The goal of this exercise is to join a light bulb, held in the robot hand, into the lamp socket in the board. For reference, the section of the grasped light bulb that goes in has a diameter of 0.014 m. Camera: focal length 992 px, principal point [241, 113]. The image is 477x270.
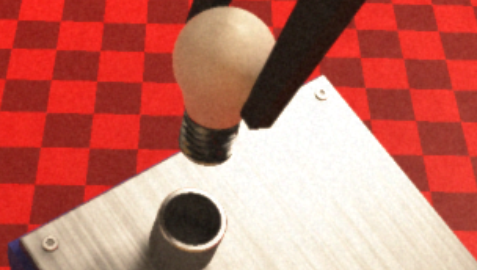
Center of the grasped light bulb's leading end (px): [205, 146]
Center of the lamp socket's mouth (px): [193, 218]
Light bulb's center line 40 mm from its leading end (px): [233, 23]
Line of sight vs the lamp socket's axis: 27 degrees
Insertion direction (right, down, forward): [-0.22, 0.51, 0.83]
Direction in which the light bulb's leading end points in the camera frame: [-0.17, 0.68, 0.72]
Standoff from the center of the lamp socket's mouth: 16 mm
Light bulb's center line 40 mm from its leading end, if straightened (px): [243, 52]
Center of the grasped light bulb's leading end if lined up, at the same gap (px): [205, 190]
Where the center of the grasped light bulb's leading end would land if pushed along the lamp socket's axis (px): [194, 175]
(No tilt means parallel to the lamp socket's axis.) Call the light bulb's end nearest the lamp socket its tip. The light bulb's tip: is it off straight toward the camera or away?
Toward, by 10°.
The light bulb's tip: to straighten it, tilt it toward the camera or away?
Away, by 10°.
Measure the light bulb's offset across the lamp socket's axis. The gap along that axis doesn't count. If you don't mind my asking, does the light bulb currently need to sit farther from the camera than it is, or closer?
closer
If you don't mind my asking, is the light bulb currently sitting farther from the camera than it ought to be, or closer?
farther
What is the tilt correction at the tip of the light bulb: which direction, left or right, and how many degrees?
Left, 6°
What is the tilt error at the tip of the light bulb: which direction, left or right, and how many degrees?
Right, 6°
